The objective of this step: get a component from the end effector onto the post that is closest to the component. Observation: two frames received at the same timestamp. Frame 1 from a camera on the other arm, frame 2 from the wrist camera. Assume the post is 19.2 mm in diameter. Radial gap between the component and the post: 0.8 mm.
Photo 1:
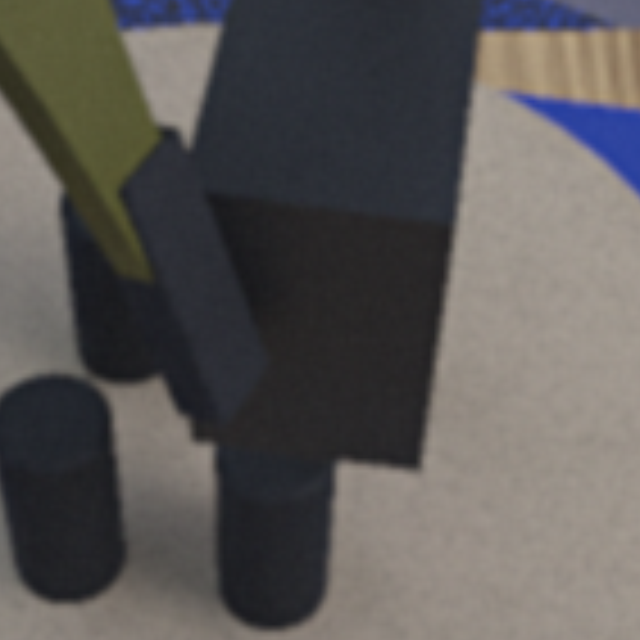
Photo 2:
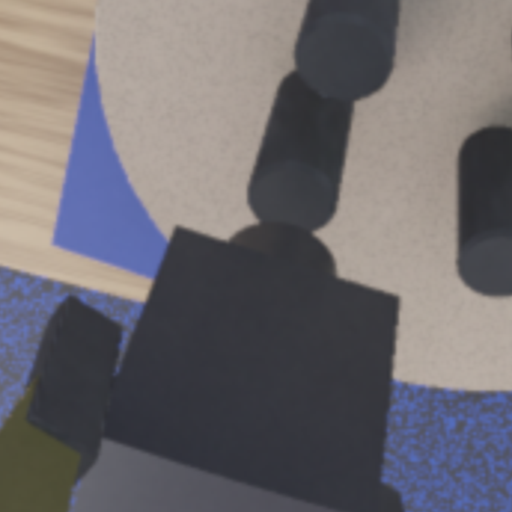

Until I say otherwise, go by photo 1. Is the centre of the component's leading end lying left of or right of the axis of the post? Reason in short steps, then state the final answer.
Leading end at (323,396), post at (276,447)
Gap along the axis ≈ 13.3 mm
Pushed straight on, it lands at (320,445)
Its miss has a component of 43.8 px right
Scale that way ≈ 6.48 px/mm
Offset = 43.8 / 6.48 = 6.8 mm
Final answer: Right
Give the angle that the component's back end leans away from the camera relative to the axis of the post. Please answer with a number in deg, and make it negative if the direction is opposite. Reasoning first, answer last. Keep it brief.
If it were straight, the component would be seen about 36° from end-on
It's seen about 35° from end-on
Its back end leans 36 - 35 = 1° closer to the camera, so its leading end points farther from the camera
Final answer: -1
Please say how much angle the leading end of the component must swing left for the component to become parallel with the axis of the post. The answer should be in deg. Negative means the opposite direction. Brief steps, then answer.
Leading end at (323,396)
50 mm back along its center line: (337,169)
If it were straight, that would be at (337,167)
The difference has a component of 0.7 px left
At about 7.94 px/mm, that's 0.7 / 7.94 = 0.1 mm
Its back end leans asin(0.1 / 50) = 0° that way
Final answer: 0
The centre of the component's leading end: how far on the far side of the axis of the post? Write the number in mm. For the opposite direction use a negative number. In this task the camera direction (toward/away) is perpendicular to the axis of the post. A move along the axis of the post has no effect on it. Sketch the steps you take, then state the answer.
Photo 1: leading end at (323,396), post at (276,447)
Photo 2: leading end at (278,267), post at (291,202)
Let g be the gap along the axis, d the offset away from photo 1's camera, and s the offset to the right in photo 1
s ≈ 6.7 mm
In photo 1 it looks 7.7 mm out along the axis: 0.56 g + 0.83 d - 0.02 s = 7.7
In photo 2 it looks 0.7 mm across the axis (right is positive): 1.0 d + 0.01 s = 0.7
Solving: g = 13.1 mm, d = 0.6 mm
Final answer: 0.6
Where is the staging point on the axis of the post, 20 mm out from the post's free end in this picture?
(278,370)
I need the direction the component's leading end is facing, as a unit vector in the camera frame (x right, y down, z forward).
[-0.08, 0.63, 0.77]
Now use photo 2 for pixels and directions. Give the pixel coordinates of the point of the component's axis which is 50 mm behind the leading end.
(230,457)
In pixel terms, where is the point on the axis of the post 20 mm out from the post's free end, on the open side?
(276,263)
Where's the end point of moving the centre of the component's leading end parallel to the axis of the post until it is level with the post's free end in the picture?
(288,228)
